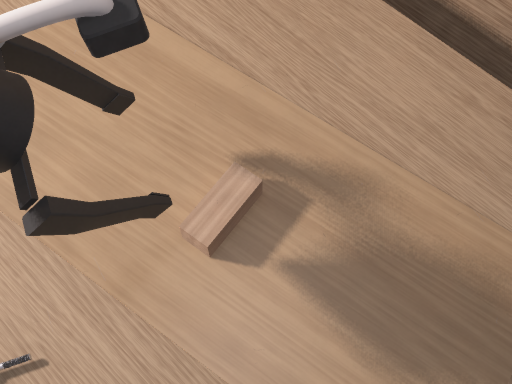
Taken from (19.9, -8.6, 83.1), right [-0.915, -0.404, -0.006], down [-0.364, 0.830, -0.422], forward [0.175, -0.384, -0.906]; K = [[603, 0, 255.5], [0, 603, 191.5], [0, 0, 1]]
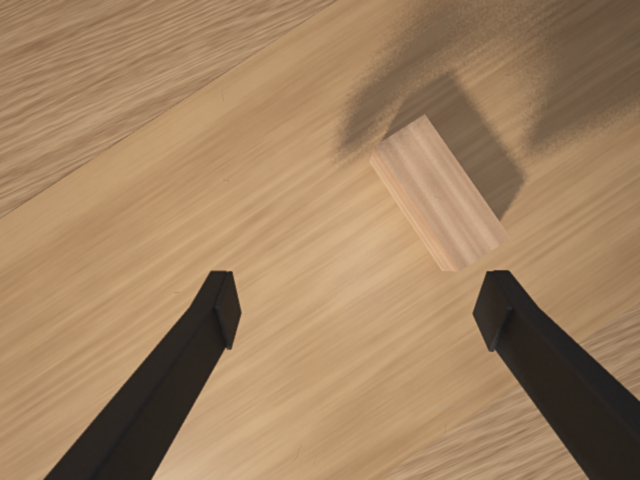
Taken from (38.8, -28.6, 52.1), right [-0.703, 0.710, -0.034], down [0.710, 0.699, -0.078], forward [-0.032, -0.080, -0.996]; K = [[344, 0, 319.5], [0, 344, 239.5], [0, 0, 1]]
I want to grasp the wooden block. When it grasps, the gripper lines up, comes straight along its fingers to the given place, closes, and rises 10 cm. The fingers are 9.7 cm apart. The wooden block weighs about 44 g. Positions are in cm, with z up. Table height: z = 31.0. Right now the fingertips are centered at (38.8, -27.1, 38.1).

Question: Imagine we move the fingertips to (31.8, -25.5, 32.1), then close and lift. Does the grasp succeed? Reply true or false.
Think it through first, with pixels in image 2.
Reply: Open fingertips: (370, 218) and (539, 217)
Their height above the table: 1.1 cm
Way in: clear.
The fingers overlap it by 3.2 cm from their tips.
Width at the pads: 4.5 cm
Once gripped, the pads press on it head-on.
Weight: about 44 g
Center of mass: (433, 196)
The pads can hold that.
Answer: true

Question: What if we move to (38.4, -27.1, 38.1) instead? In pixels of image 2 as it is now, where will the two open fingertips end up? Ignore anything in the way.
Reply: (245, 284) and (486, 284)

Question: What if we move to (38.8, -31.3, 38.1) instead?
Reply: (167, 220) and (401, 219)
